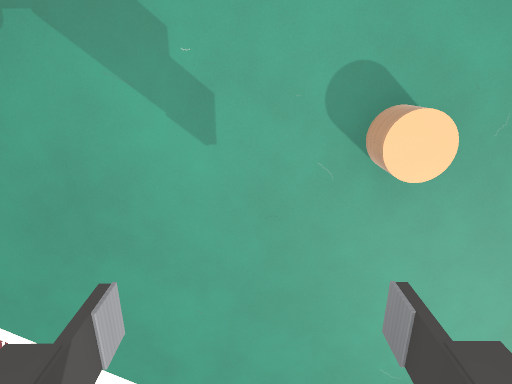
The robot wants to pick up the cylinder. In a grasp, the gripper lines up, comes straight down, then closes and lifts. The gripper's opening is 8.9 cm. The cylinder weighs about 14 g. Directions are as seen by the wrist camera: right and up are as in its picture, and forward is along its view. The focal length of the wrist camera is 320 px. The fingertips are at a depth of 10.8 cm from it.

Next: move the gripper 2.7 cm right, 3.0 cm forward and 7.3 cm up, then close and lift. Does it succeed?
No
